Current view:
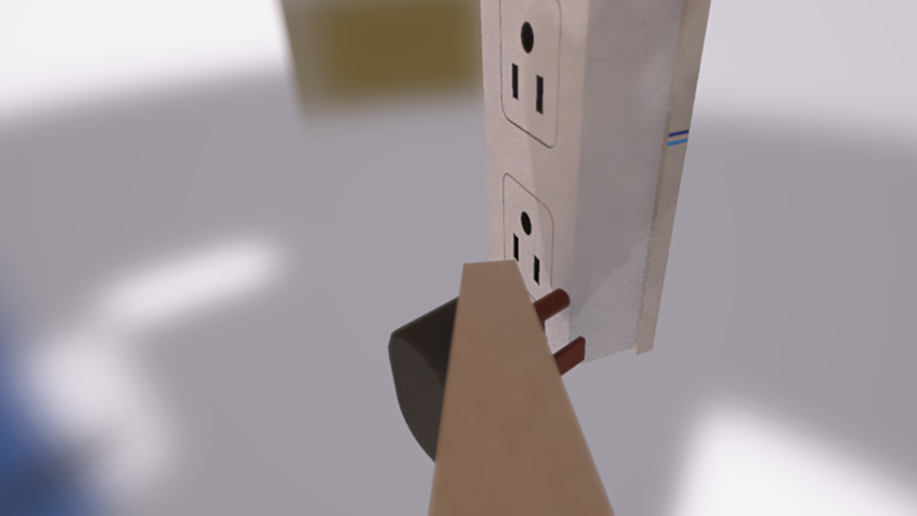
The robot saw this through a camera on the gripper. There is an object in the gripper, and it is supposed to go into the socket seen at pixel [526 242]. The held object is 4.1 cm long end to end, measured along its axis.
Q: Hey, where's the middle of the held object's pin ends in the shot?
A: [563, 317]
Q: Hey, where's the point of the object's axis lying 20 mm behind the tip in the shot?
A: [499, 357]
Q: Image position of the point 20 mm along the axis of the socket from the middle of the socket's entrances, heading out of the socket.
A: [456, 259]
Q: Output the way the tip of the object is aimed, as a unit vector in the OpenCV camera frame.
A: [0.78, -0.38, 0.49]
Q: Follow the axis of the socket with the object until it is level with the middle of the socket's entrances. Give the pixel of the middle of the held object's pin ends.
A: [577, 313]
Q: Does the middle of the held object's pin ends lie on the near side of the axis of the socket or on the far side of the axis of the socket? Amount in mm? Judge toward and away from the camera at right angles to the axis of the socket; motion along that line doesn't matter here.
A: near side, 18.5 mm
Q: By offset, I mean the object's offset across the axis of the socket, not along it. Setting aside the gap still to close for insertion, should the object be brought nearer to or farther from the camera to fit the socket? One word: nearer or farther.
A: farther
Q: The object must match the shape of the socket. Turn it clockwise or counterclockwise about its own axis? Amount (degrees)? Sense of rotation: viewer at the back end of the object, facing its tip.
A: clockwise, 1°
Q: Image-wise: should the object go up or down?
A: Up
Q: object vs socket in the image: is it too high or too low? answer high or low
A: low
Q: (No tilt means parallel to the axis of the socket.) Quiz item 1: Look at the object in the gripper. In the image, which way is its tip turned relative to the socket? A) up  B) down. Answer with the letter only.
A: A
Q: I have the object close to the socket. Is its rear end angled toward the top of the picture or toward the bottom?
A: Bottom
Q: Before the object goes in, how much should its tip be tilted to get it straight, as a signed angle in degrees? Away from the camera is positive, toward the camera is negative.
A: -14°
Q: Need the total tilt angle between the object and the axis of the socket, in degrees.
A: 18°
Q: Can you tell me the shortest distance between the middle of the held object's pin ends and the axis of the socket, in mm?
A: 27.6 mm
